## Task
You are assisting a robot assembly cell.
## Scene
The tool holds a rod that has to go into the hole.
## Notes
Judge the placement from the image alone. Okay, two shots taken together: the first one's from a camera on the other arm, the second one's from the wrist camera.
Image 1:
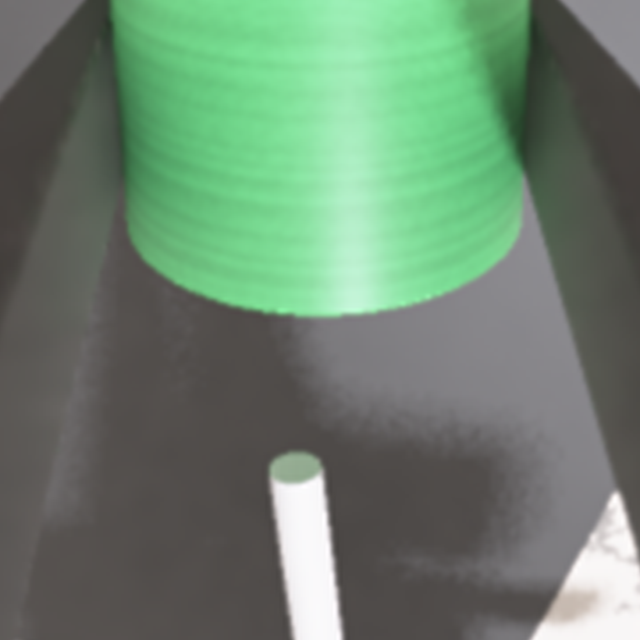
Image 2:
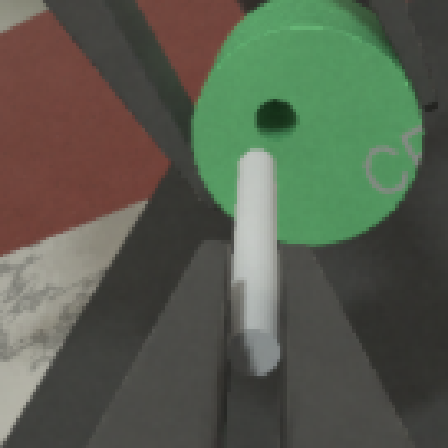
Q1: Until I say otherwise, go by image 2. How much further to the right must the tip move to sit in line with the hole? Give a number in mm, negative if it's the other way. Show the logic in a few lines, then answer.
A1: Tip at [257, 166], hole at [276, 120]
Gap along the axis ≈ 24.9 mm
Pushed straight in, it lands at [269, 114]
Its miss has a component of 7.9 px to the left
Scale that way ≈ 6.67 px/mm
Offset = 7.9 / 6.67 = 1.2 mm
Final answer: 1.2
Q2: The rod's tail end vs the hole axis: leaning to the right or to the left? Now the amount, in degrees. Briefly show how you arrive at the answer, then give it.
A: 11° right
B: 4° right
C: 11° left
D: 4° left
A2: Tip at [257, 166]
50 mm back along its center line: [253, 340]
If it were straight, that would be at [217, 337]
The difference has a component of 35.8 px to the right
At about 10.93 px/mm, that's 35.8 / 10.93 = 3.3 mm
Its tail end leans asin(3.3 / 50) = 4° that way, so its tip points to the left
Final answer: B
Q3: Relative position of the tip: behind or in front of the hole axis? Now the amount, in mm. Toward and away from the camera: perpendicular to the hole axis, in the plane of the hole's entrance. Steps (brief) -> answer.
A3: Image 2: tip at [257, 166], hole at [276, 120]
Image 1: tip at [295, 468], hole at [292, 237]
Let g be the gap along the axis, d the offset away from image 2's camera, and s the offset to the right in image 2
s ≈ -1.2 mm
In image 2 it looks 6.5 mm out along the axis: 0.29 g + 0.96 d + 0.01 s = 6.5
In image 1 it looks 22.4 mm out along the axis: 0.87 g - 0.39 d - 0.3 s = 22.4
Solving: g = 25.0 mm, d = -0.8 mm
Final answer: in front, 0.8 mm
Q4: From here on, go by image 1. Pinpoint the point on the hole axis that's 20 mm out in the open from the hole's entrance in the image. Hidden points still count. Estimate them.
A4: [298, 420]
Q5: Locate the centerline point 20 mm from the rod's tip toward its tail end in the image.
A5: [313, 607]
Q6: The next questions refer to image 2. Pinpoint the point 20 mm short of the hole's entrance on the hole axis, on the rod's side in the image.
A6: [267, 161]
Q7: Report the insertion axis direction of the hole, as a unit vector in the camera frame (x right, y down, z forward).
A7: [0.01, -0.17, 0.99]
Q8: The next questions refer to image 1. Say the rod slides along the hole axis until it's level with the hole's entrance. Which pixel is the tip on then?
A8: [286, 245]
